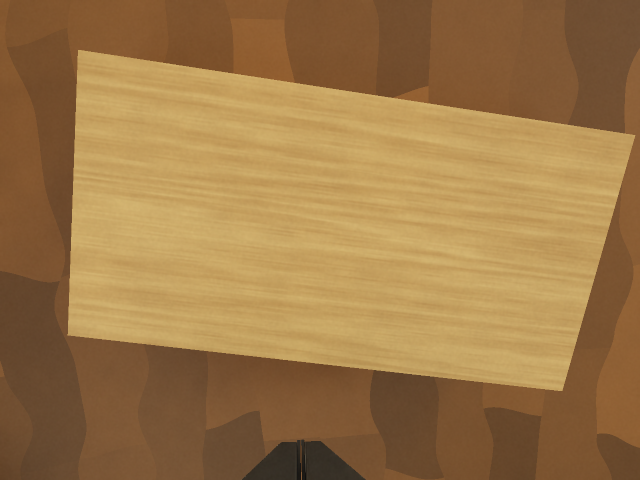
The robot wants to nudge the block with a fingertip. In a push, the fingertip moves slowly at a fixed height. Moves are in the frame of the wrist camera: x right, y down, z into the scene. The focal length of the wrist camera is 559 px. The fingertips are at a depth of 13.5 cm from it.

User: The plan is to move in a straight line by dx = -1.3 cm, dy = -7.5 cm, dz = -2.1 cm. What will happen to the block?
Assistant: It slides, and turns clockwise by about 45° (seen from above).

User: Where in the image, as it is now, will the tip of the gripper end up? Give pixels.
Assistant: (233, 142)

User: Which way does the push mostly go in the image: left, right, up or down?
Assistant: up

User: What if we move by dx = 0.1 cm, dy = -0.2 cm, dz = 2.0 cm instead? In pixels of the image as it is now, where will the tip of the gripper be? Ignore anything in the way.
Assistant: (308, 433)

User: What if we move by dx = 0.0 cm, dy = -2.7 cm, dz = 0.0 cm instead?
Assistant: (301, 357)
